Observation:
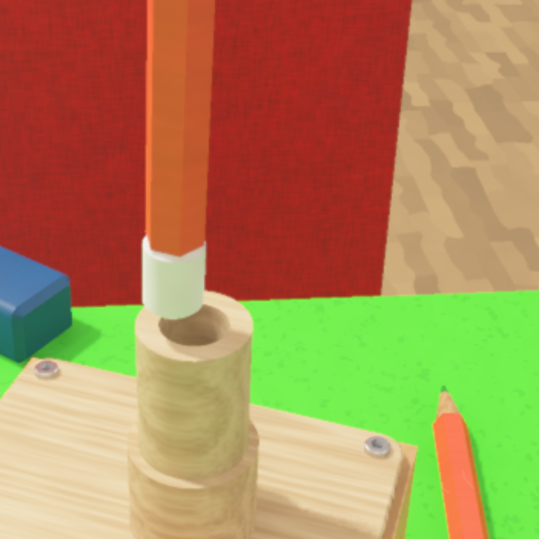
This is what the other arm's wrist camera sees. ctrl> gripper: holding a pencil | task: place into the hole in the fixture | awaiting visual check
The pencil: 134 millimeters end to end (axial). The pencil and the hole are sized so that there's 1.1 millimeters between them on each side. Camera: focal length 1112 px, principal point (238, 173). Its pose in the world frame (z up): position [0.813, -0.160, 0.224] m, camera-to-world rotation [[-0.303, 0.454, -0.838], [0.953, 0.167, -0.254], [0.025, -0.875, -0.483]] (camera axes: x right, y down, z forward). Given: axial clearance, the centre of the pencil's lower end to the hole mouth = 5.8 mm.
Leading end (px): (173, 303)
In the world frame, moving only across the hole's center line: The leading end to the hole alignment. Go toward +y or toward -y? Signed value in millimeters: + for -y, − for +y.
-3
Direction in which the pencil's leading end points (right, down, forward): [-0.05, 0.85, 0.53]
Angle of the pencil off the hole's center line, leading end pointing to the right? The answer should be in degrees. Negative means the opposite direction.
-1
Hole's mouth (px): (194, 324)
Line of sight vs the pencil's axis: 51 deg
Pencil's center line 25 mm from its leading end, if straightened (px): (172, 173)
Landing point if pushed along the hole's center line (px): (173, 331)
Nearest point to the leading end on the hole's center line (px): (194, 296)
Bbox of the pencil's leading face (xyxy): [148, 288, 197, 319]
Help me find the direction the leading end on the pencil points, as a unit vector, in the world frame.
[-0.04, -0.04, -1.00]
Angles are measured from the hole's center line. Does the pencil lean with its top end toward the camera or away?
toward
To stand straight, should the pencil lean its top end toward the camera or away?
away
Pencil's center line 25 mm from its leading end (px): (176, 178)
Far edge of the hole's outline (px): (194, 303)
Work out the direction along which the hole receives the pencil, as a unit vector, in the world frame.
[0.00, 0.00, -1.00]
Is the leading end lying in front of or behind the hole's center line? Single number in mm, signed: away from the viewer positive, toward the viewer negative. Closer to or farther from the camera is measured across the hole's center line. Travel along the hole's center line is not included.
-2
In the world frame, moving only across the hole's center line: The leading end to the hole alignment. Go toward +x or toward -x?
-x
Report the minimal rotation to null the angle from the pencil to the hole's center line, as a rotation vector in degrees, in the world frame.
[2, -3, 0]
